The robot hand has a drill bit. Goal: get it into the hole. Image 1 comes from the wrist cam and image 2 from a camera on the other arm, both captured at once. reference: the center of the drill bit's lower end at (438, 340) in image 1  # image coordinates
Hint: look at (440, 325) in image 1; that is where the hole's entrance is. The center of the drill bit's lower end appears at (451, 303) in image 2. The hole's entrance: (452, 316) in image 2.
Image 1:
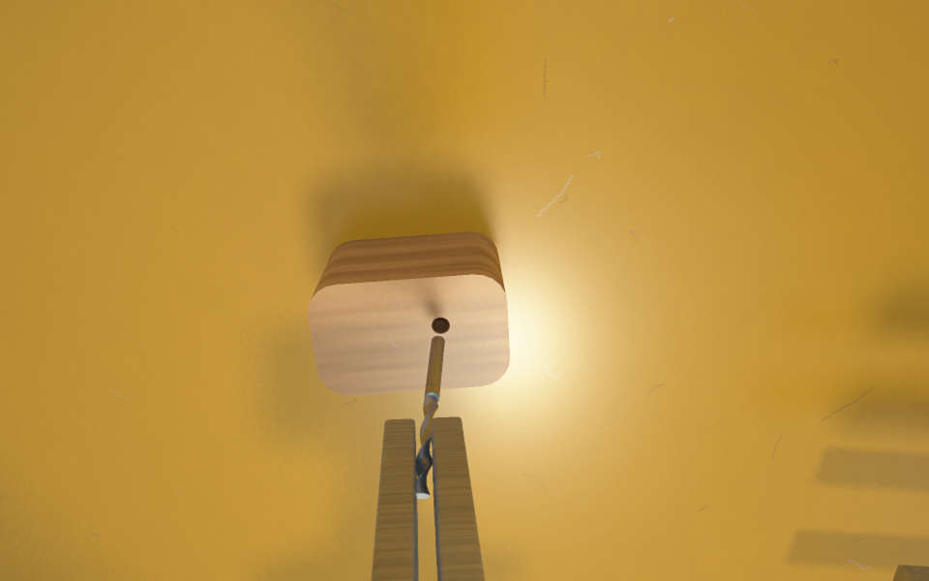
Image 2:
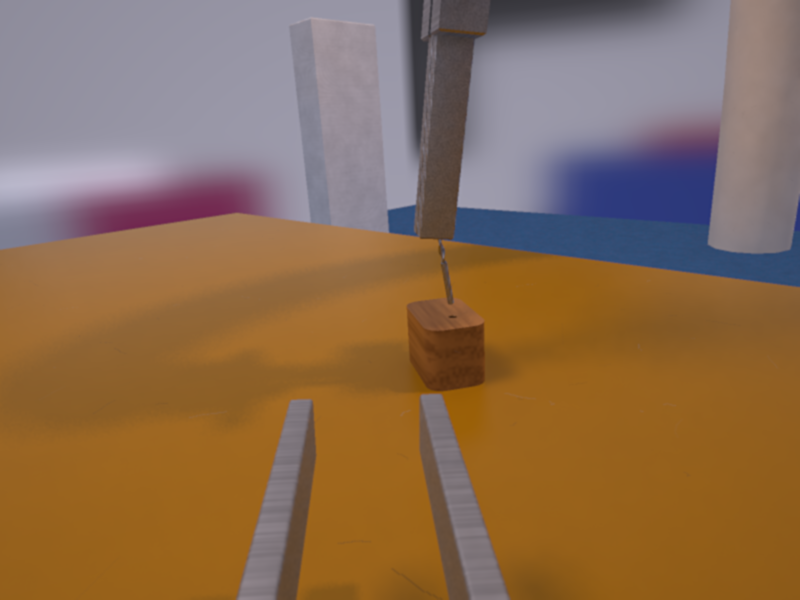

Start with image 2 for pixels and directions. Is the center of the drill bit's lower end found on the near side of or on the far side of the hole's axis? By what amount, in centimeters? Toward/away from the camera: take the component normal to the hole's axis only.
0.04 cm to the far side

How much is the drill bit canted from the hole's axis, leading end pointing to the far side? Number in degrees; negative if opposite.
-1

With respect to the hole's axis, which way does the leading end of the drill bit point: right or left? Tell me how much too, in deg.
8° right

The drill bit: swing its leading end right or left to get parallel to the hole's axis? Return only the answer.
Left
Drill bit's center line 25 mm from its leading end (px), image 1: (431, 403)
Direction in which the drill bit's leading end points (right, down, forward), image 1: [0.03, -0.51, 0.86]
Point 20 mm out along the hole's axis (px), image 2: (451, 281)
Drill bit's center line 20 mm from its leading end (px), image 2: (444, 268)
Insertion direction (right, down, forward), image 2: [0.06, 0.95, 0.30]
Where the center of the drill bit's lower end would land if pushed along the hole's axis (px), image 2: (451, 316)
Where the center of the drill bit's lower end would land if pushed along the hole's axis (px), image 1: (438, 327)

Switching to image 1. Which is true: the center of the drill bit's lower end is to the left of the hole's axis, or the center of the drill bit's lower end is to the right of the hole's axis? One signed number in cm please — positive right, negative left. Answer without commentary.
-0.05

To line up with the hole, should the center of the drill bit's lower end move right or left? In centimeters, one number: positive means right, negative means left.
0.05
